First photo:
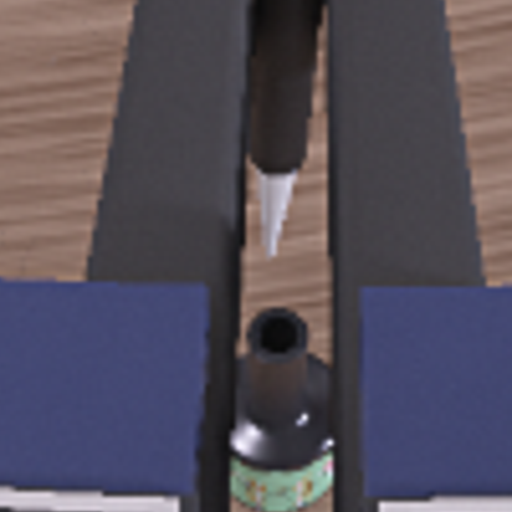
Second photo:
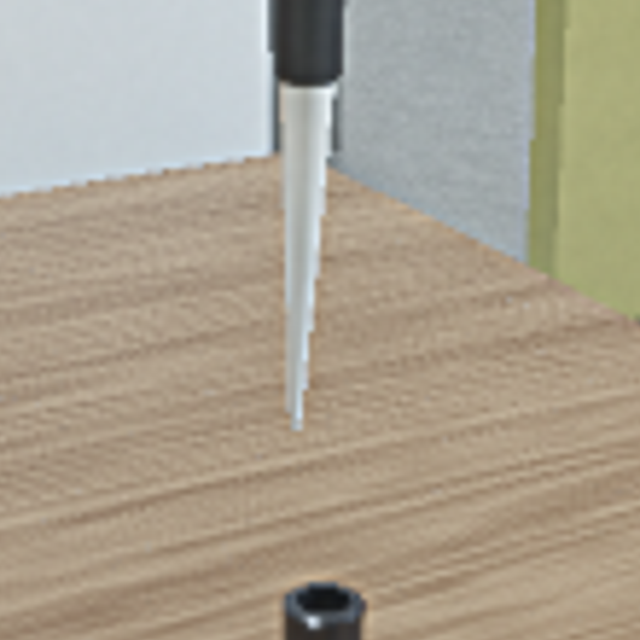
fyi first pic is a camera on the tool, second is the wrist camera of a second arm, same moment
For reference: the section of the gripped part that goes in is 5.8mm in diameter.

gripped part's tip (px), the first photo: (269, 253)
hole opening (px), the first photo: (277, 335)
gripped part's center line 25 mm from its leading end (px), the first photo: (274, 195)
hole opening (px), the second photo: (323, 600)
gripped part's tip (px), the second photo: (294, 428)
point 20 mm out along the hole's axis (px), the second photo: (325, 442)
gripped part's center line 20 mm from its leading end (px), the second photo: (301, 262)
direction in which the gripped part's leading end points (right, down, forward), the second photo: [0.01, 0.83, 0.55]
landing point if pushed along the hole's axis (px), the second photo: (294, 574)
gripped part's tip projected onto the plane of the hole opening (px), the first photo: (270, 293)
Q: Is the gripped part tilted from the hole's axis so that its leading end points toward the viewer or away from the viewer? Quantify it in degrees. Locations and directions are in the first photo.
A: 1 degree away
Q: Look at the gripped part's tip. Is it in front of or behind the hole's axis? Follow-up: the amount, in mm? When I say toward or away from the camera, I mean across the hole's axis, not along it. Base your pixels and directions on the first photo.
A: 7.0 mm behind
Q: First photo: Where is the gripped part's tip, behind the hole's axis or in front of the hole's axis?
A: behind
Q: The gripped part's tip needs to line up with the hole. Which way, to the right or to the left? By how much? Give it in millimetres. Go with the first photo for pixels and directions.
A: 1.1 mm right
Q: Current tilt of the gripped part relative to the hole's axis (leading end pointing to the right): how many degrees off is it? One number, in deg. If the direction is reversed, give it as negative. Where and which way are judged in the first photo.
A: -2
